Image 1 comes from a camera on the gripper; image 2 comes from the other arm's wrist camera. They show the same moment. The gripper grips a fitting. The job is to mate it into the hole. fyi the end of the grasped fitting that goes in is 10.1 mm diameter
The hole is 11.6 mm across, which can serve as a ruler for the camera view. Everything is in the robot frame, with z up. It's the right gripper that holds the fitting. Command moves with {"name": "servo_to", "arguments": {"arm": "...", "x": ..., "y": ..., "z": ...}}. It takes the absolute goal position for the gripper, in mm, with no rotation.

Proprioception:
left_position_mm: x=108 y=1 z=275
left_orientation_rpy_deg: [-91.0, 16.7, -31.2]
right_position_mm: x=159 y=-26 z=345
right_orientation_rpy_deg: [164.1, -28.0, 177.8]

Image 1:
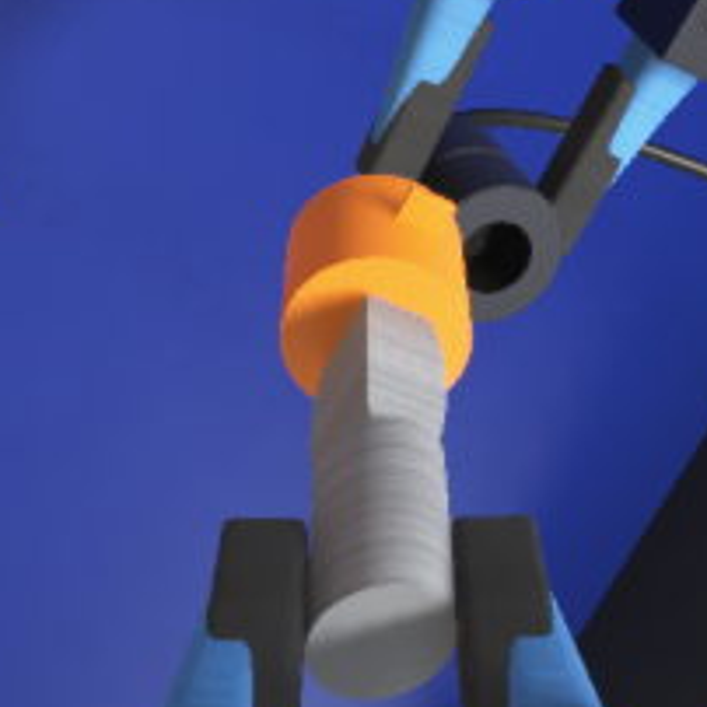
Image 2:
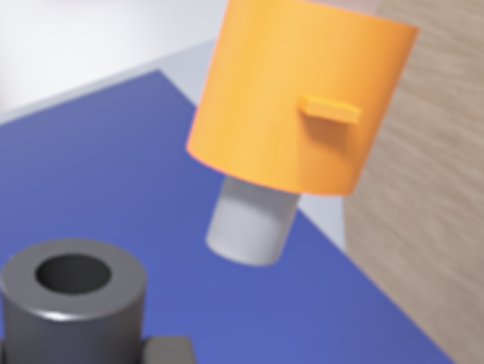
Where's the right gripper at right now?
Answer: x=159 y=-26 z=345
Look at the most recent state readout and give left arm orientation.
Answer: [-91.0, 16.7, -31.2]
